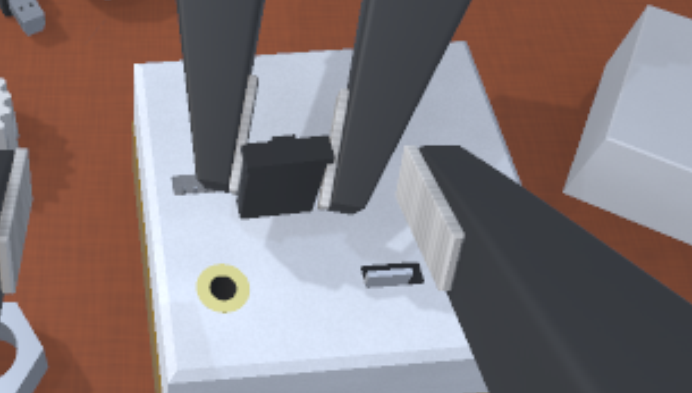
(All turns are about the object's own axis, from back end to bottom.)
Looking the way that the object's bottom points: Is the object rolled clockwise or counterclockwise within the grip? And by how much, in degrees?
20 degrees counterclockwise

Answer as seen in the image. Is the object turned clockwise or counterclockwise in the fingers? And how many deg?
20 degrees counterclockwise

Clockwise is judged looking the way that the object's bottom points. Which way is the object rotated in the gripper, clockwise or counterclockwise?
Counterclockwise

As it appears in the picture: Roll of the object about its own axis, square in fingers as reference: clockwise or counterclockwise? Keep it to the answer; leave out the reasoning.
Counterclockwise
